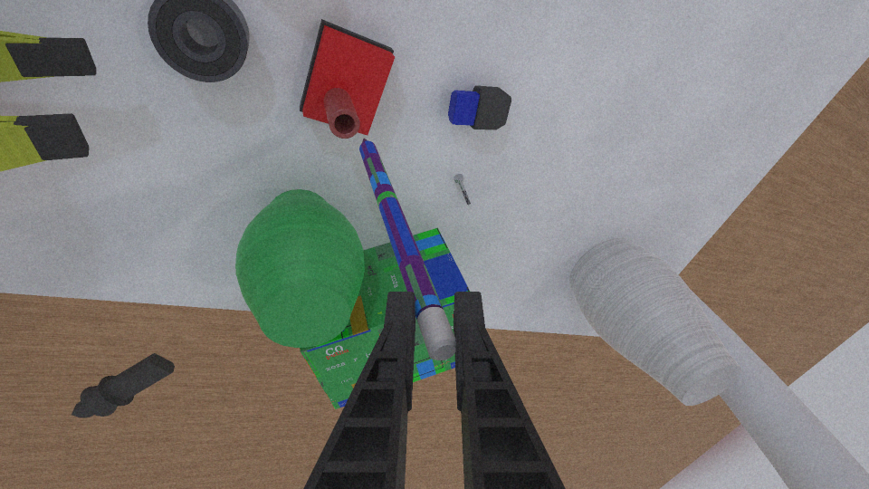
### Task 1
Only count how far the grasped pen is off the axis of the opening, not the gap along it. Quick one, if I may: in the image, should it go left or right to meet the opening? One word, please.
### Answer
left

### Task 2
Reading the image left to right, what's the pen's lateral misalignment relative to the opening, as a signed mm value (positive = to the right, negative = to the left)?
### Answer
+6.7 mm

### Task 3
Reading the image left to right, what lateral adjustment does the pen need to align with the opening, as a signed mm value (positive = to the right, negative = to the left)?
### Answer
-6.7 mm

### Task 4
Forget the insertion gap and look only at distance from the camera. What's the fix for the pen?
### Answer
Move it toward the camera.

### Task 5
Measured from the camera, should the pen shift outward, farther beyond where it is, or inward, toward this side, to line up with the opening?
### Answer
Inward

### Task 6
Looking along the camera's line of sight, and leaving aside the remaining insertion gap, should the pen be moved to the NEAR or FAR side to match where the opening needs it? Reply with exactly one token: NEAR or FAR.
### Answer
NEAR
